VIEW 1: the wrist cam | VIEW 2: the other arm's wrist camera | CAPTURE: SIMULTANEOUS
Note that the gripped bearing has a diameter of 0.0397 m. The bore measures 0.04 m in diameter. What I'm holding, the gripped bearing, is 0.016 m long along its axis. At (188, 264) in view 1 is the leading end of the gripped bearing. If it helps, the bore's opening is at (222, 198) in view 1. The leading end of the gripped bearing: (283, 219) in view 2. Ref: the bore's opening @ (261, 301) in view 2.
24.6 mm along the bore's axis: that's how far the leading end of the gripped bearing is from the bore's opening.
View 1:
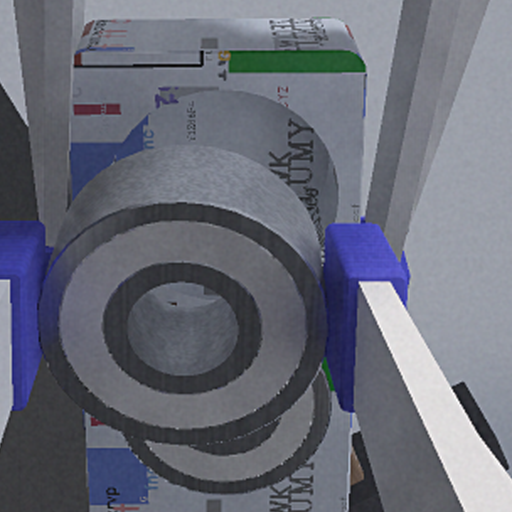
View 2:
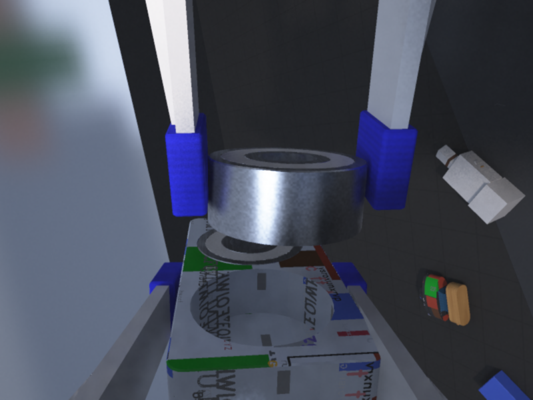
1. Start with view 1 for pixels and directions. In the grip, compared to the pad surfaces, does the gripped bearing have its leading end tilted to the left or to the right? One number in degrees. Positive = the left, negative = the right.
-3
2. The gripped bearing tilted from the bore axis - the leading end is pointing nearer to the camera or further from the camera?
nearer
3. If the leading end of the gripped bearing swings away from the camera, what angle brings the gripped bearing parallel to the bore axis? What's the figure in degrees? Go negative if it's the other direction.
3
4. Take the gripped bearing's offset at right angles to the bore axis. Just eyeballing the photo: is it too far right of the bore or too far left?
It's too far left.
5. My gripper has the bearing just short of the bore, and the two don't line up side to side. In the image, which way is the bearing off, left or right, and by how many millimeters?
Left, 5.3 mm
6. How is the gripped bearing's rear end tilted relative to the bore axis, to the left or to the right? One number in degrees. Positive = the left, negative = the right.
1
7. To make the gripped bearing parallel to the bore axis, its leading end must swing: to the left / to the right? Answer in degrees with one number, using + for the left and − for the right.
1
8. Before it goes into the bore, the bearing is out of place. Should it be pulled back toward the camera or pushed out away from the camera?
Pushed out
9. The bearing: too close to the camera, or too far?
Too close
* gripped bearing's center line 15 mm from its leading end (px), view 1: (183, 323)
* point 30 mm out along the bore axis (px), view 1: (224, 288)
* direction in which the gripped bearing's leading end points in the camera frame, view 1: [0.03, -0.37, 0.93]
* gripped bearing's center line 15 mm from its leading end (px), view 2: (286, 162)
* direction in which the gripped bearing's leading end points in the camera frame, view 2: [-0.03, 0.97, 0.24]
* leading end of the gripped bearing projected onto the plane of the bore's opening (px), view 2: (281, 302)
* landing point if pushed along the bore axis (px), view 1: (191, 193)
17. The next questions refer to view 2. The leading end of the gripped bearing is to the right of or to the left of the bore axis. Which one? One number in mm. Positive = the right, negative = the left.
5.4
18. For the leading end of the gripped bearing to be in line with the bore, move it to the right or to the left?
left
